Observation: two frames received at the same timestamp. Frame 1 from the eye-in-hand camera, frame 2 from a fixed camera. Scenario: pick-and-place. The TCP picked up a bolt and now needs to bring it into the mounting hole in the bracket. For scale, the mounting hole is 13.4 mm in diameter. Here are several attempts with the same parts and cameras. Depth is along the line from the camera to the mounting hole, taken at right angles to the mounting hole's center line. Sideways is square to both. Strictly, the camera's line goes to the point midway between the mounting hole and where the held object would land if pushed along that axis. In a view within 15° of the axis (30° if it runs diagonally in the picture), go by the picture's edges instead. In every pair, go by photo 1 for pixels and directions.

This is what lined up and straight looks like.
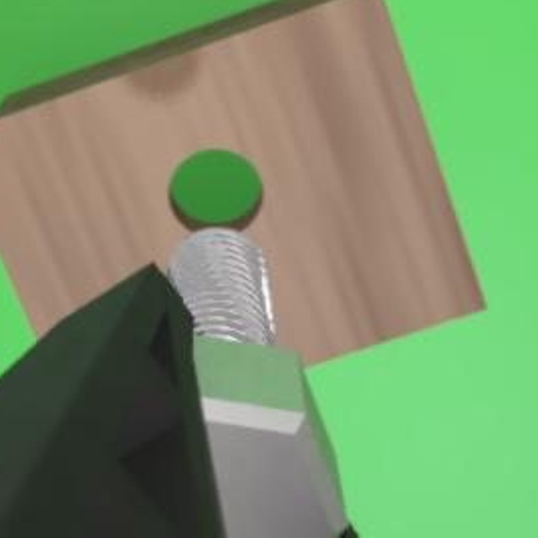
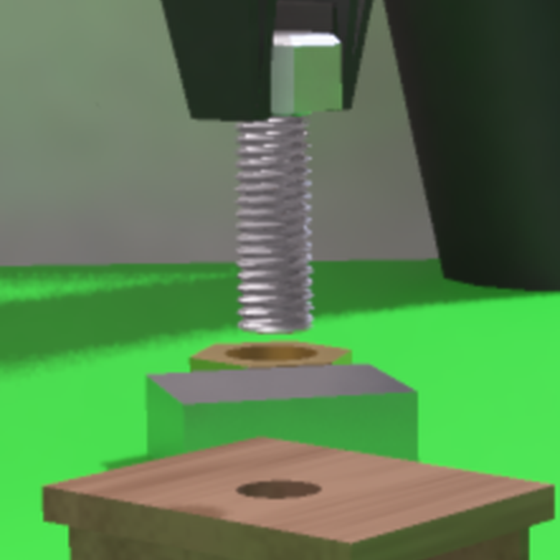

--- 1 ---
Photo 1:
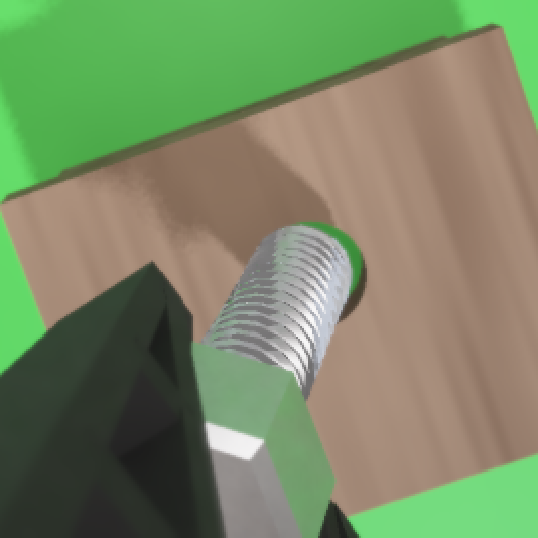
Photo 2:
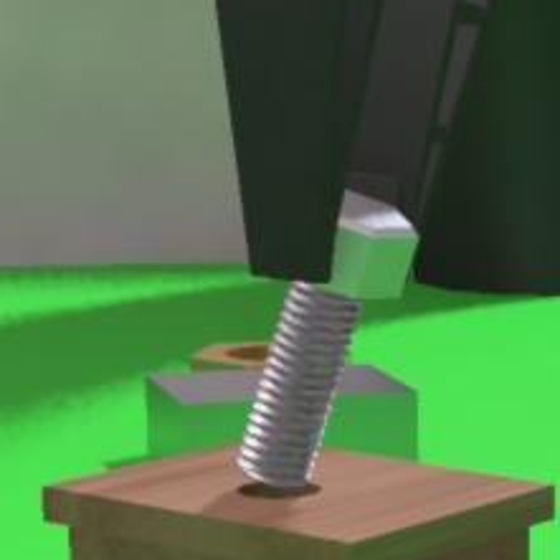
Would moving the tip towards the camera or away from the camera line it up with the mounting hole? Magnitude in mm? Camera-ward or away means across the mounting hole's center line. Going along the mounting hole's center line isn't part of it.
1.9 mm away

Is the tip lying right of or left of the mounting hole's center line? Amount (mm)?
0.6 mm left

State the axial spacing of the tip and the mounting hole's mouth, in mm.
2.9

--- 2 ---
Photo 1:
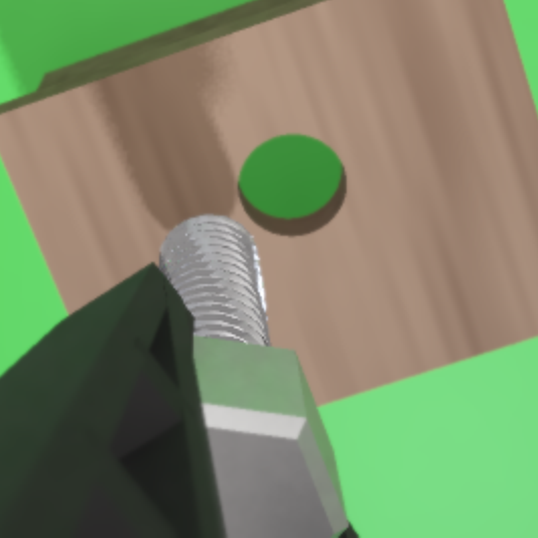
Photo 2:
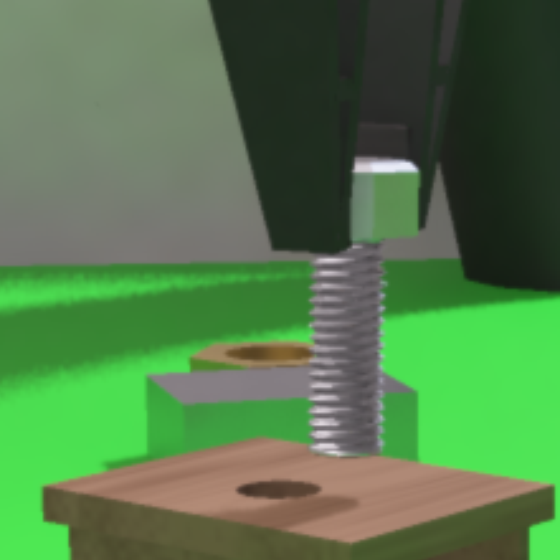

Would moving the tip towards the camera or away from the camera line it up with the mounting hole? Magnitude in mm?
5.3 mm towards

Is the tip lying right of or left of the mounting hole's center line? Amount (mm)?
10.9 mm left

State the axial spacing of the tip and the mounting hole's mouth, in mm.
7.2

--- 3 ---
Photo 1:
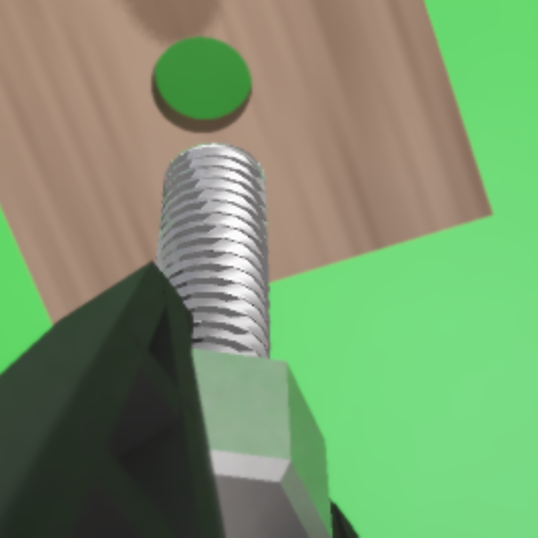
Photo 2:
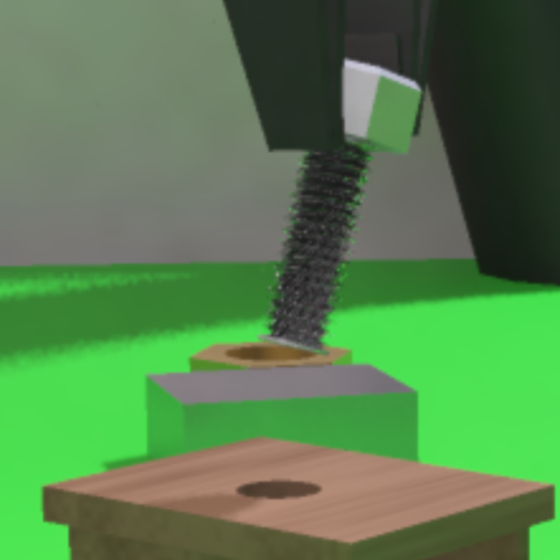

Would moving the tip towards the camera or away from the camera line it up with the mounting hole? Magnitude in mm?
4.0 mm towards

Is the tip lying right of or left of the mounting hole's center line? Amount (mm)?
3.7 mm right

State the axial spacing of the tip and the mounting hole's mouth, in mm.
21.9

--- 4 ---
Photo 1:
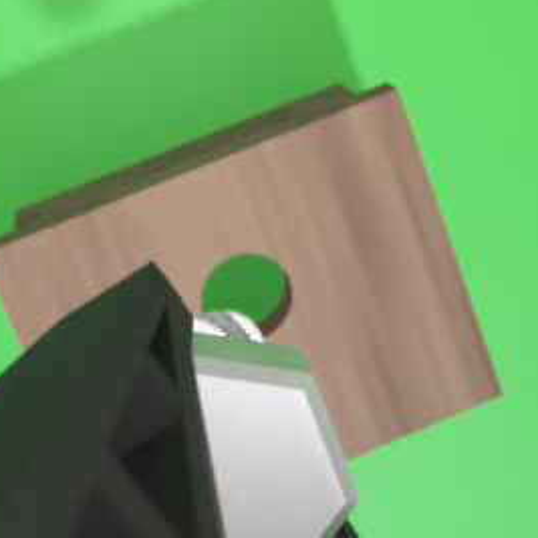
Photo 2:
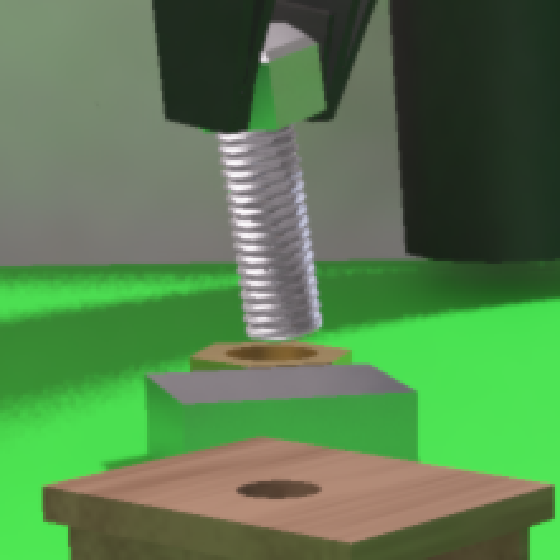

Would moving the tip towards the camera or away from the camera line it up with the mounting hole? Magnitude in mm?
5.5 mm away

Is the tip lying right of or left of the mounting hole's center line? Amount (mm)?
6.5 mm left

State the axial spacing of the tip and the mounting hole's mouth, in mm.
27.0
